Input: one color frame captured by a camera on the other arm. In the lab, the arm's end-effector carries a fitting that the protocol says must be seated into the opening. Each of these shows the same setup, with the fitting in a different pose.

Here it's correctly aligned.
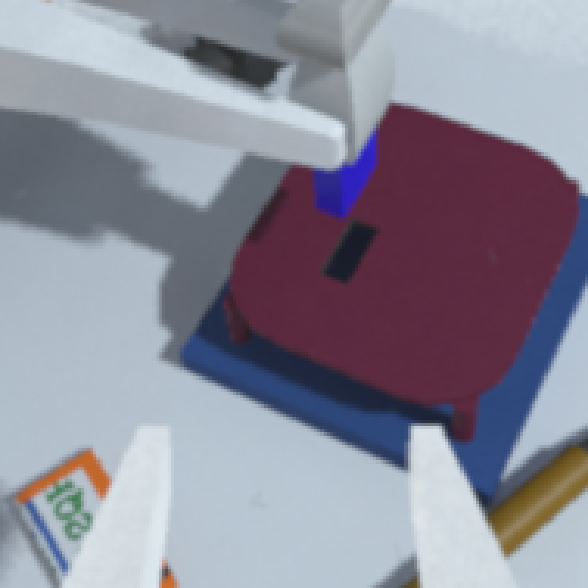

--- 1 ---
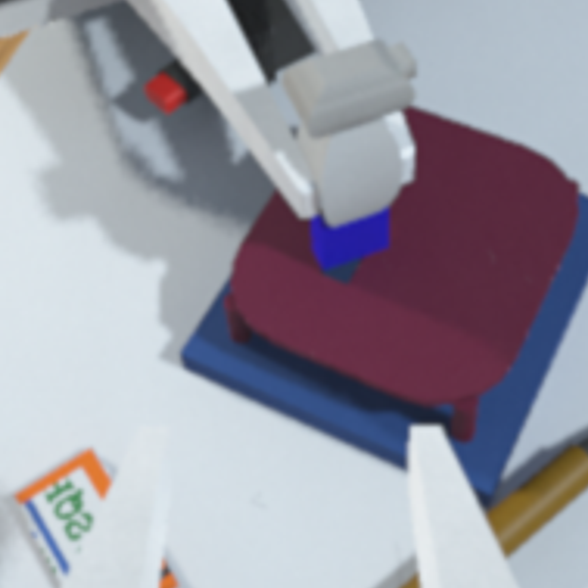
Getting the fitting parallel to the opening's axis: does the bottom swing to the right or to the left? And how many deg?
Right, 1.0 deg

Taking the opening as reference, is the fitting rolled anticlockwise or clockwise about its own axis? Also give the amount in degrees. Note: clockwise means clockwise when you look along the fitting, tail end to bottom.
Clockwise, 40.4 deg

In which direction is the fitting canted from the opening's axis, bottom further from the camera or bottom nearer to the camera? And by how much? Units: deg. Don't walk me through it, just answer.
Nearer, 1.8 deg

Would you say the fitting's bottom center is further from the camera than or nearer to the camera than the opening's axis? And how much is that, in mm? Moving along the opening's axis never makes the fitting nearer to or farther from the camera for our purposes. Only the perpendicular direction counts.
Further, 0.1 mm

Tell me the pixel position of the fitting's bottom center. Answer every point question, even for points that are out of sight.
(350,249)

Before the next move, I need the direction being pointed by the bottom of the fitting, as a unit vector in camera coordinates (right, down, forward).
[0.05, 0.65, 0.76]

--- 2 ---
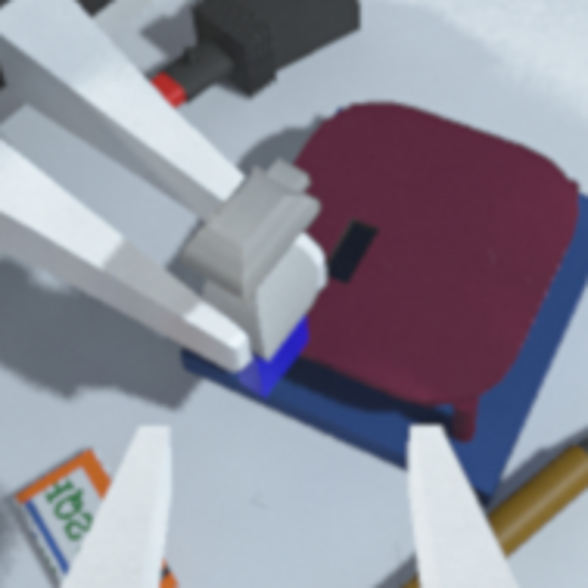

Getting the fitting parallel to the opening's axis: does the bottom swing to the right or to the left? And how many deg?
Left, 0.7 deg

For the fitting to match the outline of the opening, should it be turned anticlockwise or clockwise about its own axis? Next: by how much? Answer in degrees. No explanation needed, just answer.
Anticlockwise, 8.0 deg

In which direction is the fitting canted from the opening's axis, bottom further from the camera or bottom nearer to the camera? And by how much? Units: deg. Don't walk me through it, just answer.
Further, 3.8 deg

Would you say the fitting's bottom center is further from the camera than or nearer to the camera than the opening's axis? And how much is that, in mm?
Nearer, 26.7 mm

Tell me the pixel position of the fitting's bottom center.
(275,362)

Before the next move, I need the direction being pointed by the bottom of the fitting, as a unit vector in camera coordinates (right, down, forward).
[0.07, 0.57, 0.82]

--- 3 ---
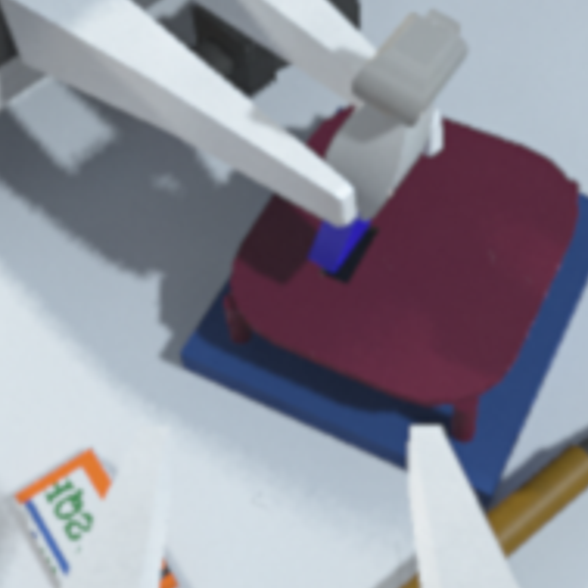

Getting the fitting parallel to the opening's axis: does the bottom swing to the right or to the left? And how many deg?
Right, 16.9 deg

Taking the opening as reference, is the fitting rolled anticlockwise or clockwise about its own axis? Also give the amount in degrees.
Clockwise, 2.0 deg

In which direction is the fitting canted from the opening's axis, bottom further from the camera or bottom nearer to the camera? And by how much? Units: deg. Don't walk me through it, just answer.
Nearer, 4.3 deg

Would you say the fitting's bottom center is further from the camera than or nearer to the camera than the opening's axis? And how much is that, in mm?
Nearer, 6.2 mm

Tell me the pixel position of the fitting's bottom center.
(337,244)

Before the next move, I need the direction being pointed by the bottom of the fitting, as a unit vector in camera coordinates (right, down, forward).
[-0.23, 0.67, 0.71]

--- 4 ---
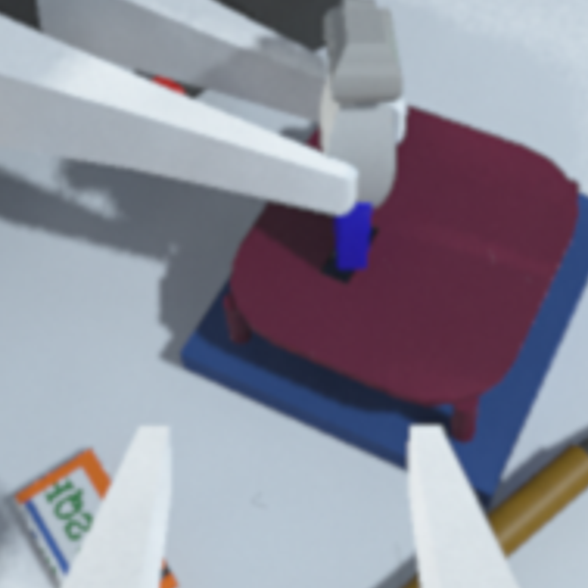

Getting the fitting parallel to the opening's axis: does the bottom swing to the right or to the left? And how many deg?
Right, 4.6 deg

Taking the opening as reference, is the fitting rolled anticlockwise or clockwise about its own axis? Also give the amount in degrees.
Anticlockwise, 30.2 deg

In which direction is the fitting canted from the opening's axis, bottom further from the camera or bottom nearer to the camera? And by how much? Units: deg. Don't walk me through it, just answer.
Nearer, 10.0 deg

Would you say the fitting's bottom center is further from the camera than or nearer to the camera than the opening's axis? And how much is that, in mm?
0.0 mm

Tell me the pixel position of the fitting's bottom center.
(349,244)

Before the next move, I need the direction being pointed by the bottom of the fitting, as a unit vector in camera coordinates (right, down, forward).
[-0.02, 0.75, 0.66]

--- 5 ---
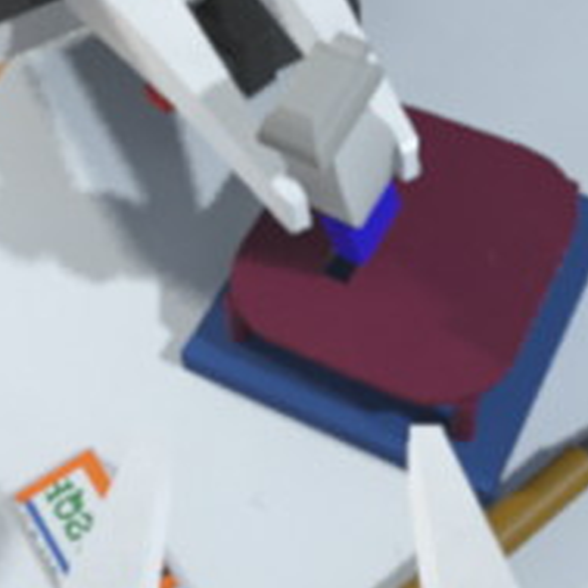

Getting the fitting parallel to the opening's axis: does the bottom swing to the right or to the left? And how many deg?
Left, 9.1 deg

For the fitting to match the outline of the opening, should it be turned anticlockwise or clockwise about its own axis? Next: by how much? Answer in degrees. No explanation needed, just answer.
Anticlockwise, 5.5 deg

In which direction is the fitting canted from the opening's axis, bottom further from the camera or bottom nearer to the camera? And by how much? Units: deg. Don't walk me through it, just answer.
Further, 8.9 deg

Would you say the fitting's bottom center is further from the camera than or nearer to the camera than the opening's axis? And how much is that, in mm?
Nearer, 3.7 mm

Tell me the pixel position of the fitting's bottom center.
(370,231)

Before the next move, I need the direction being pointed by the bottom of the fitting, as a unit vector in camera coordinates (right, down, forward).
[0.22, 0.49, 0.85]

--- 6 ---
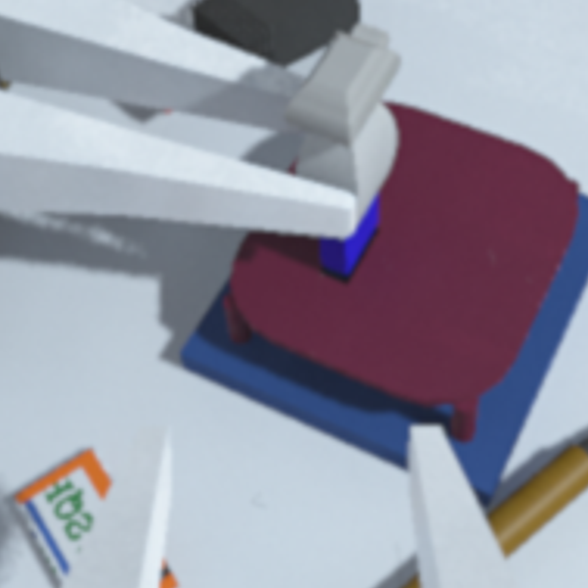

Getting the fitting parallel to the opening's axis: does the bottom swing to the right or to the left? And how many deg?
Right, 0.2 deg

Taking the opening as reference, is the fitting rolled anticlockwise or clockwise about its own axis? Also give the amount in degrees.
0.0 deg

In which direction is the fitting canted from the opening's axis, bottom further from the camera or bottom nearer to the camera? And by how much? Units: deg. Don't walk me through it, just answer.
Further, 0.2 deg

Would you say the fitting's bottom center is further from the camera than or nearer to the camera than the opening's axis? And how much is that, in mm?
Nearer, 0.1 mm

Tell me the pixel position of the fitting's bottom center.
(350,244)

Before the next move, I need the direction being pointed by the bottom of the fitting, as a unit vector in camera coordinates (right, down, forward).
[0.06, 0.62, 0.78]

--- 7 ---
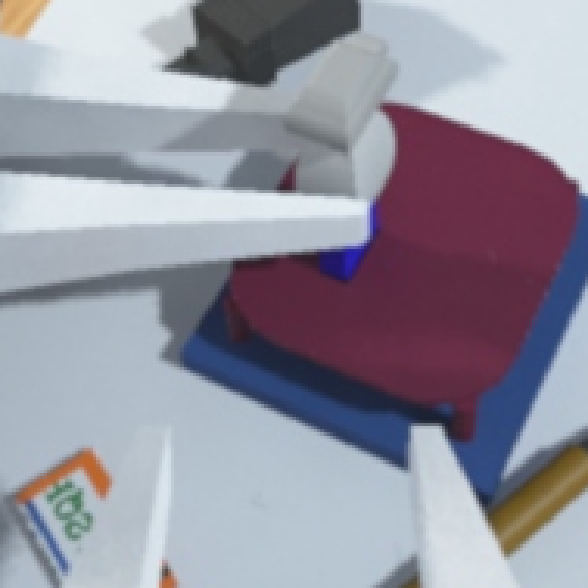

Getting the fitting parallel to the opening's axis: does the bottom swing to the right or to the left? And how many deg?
0.0 deg

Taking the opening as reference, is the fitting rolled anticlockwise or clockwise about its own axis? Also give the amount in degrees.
0.0 deg

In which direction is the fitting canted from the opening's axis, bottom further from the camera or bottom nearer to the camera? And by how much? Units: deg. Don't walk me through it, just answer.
0.0 deg

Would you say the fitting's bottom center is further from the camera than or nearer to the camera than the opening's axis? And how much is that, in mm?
0.0 mm

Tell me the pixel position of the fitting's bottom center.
(349,250)

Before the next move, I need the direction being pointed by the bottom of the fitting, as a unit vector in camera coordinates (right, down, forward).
[0.06, 0.63, 0.78]
